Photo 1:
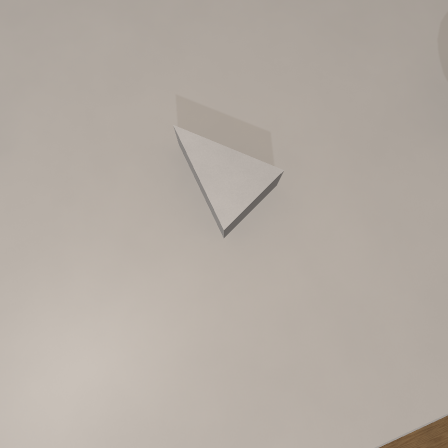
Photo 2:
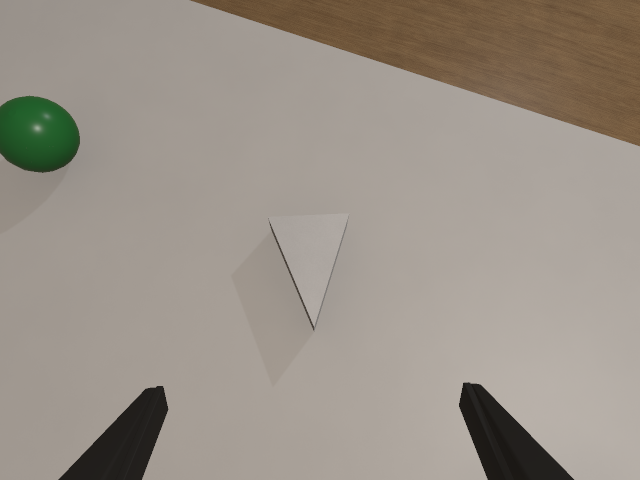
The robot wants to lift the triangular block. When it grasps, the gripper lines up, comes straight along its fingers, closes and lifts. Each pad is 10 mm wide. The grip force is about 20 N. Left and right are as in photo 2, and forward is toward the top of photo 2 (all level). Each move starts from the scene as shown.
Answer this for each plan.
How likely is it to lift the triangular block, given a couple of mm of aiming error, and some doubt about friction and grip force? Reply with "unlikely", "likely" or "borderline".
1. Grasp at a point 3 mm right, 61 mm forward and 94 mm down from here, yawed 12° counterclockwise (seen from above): borderline
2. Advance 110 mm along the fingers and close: unlikely
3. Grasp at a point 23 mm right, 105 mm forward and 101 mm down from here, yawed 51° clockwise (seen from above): unlikely
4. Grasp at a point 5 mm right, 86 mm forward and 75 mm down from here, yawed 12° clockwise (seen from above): unlikely
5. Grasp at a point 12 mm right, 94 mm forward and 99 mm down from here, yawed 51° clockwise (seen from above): unlikely
